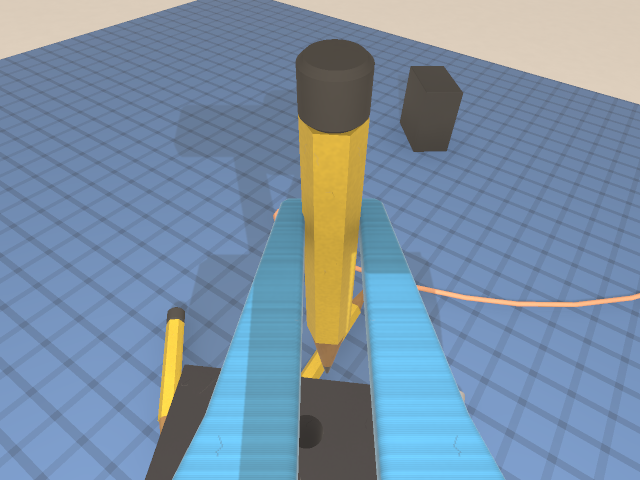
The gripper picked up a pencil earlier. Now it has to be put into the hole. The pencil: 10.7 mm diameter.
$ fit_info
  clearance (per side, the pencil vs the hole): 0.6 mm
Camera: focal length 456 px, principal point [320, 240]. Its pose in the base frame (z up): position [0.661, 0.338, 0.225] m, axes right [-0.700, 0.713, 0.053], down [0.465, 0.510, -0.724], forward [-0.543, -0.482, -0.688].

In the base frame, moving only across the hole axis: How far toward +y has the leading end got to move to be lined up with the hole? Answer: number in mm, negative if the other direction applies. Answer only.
-3
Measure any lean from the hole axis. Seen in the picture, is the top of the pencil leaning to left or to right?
left
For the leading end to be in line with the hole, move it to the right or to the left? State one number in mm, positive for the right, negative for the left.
-5
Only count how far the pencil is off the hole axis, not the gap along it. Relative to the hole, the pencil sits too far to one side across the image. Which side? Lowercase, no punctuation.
right
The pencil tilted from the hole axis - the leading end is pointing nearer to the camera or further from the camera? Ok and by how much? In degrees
6 degrees further
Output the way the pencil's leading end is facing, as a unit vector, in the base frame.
[-0.10, -0.03, -0.99]
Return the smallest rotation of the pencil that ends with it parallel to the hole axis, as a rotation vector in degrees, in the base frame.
[2, -6, 0]
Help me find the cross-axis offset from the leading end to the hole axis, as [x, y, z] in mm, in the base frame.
[3.3, -3.3, 0.0]
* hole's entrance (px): [306, 431]
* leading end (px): [327, 371]
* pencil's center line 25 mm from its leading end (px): [328, 327]
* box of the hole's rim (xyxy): [289, 414, 323, 448]
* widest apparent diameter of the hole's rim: 34 px
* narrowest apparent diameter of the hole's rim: 34 px
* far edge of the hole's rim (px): [308, 414]
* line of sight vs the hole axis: 24 degrees
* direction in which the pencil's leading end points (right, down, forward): [0.00, 0.66, 0.75]
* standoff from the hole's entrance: 40 mm
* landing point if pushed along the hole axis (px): [319, 431]
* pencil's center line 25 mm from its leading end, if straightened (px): [333, 319]
